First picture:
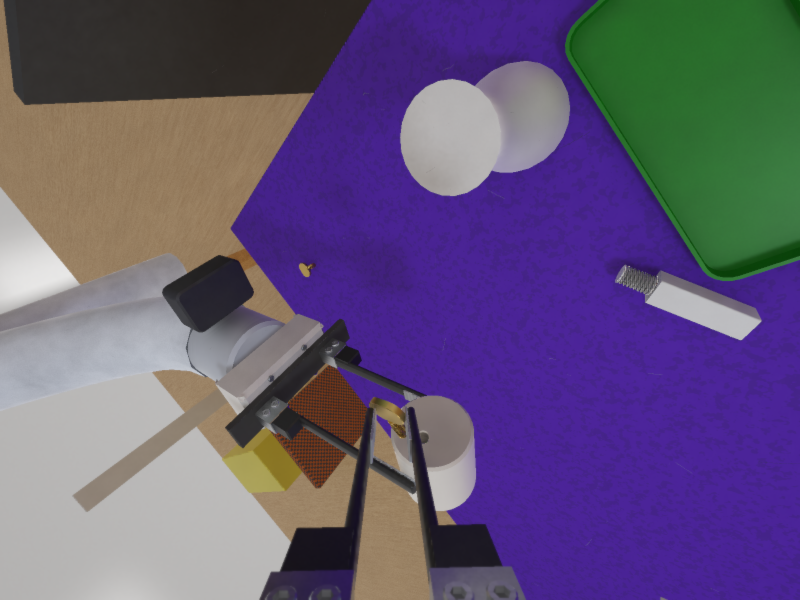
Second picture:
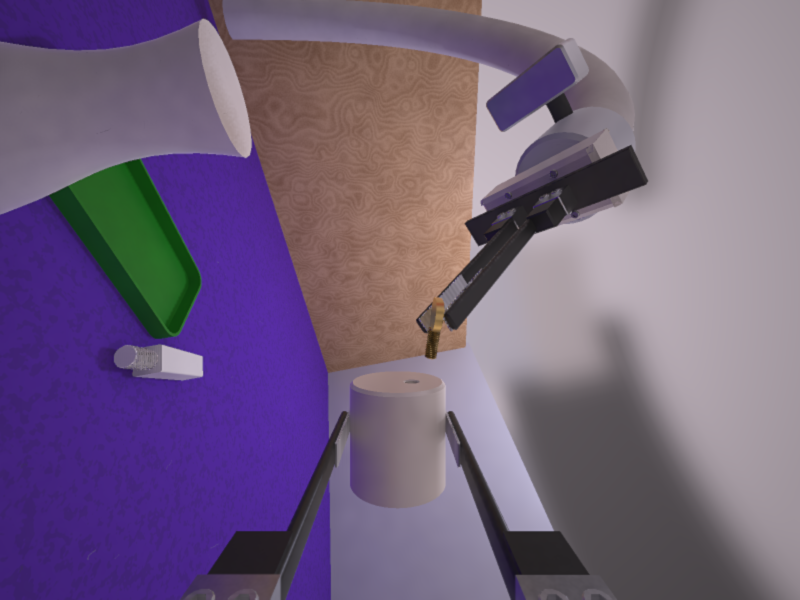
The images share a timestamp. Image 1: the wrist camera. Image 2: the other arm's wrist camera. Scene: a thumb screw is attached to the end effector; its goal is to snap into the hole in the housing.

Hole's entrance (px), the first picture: (422,437)
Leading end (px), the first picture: (403,433)
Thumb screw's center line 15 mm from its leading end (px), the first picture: (392,418)
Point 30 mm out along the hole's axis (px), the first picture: (415,404)
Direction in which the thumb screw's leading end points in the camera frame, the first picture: [0.39, 0.74, 0.55]
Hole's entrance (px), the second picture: (411,381)
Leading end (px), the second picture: (430,357)
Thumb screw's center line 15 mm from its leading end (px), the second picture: (435,327)
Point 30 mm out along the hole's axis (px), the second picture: (411,320)
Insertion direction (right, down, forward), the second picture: [0.00, 1.00, -0.01]
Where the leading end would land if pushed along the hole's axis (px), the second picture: (430,383)
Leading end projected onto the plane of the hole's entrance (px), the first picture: (406,446)
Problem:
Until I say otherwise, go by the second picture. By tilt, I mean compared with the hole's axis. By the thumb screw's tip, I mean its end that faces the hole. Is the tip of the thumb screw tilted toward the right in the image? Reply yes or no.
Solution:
no
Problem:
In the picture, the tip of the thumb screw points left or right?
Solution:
left
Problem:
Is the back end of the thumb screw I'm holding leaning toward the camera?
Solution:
Yes.
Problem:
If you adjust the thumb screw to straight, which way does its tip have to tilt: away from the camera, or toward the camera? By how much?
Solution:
Toward the camera, 11 degrees
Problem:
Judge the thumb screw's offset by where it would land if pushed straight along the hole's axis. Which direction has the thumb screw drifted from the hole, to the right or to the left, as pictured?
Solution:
It has drifted to the right.
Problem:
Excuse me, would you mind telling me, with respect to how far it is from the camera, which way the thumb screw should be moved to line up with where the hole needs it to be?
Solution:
Farther from the camera
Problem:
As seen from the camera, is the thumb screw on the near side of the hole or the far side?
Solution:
near
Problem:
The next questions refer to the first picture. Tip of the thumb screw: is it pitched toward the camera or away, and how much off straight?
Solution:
Toward, 2°
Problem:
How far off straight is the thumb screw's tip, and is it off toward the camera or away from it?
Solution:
2°, toward the camera
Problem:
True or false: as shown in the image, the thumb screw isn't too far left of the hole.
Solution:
False
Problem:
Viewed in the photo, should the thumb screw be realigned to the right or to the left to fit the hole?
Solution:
Right
